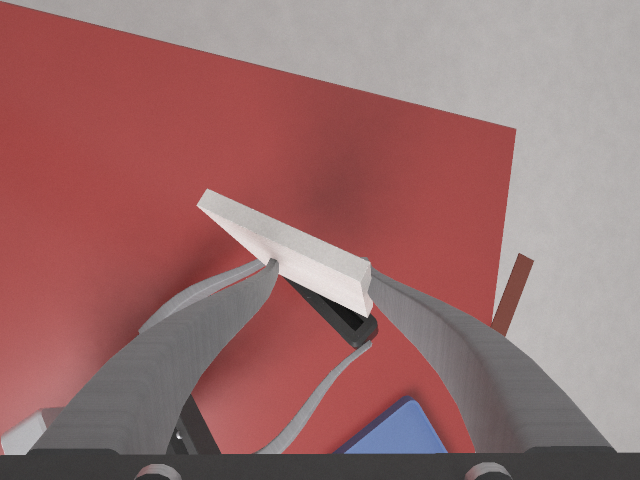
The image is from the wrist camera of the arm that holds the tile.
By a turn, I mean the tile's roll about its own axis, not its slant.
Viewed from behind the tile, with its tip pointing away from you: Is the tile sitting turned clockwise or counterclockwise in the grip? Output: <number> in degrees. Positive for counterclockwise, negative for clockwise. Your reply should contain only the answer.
-28
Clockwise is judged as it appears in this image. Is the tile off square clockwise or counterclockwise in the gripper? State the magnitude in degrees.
Clockwise, 28°
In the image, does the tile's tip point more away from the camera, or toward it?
Away
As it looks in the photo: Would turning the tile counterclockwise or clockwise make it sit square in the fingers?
Counterclockwise
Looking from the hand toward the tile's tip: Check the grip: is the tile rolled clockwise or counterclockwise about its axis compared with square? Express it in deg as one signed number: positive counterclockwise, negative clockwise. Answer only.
-28
